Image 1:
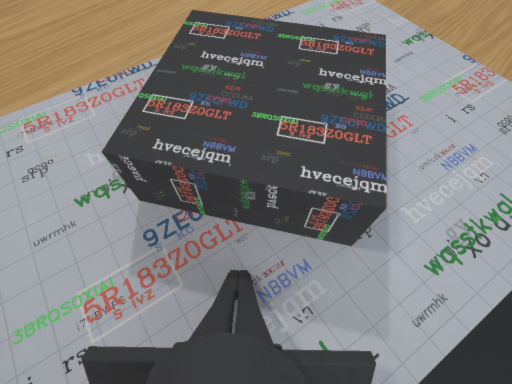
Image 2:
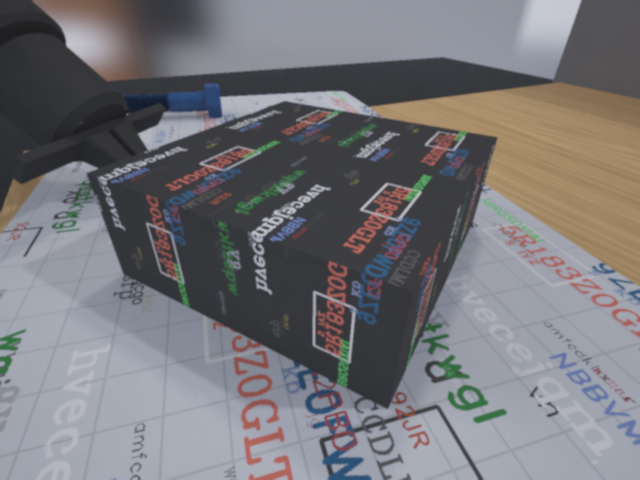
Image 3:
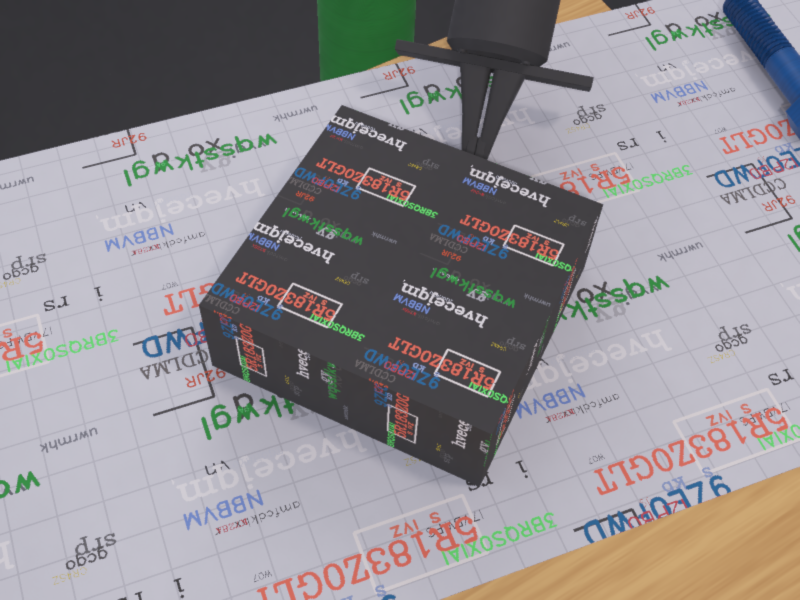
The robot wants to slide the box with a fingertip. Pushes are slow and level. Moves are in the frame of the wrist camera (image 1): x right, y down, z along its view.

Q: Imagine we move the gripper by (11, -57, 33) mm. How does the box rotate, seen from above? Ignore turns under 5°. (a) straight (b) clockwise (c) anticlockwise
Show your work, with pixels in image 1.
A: The push goes from (239, 274) to (257, 177).
In image 1, it goes mostly up.
The center of mass is at (264, 116). Projected to the push's height, it's at (263, 138).
The push's line passes through the center of mass.
Pushing up, through the center of mass, slides it with almost no turn.
Answer: a

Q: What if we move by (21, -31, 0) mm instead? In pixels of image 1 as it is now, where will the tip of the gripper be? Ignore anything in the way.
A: (276, 220)
